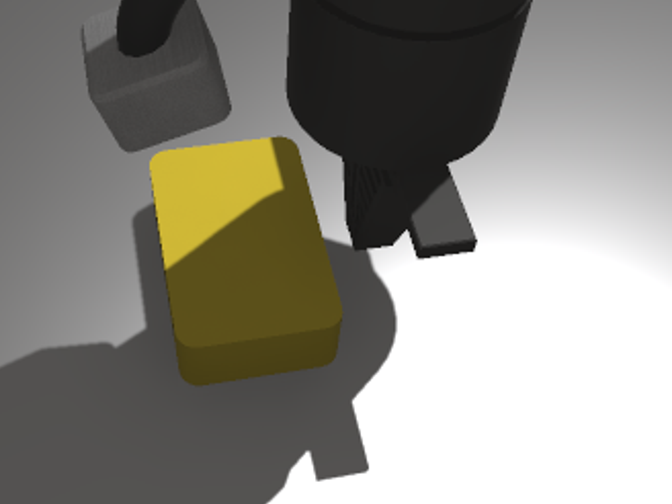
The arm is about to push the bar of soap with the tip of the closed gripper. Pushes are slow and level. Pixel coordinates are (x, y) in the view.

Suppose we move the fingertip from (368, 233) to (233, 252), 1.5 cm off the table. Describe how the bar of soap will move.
It slides along with almost no turn.
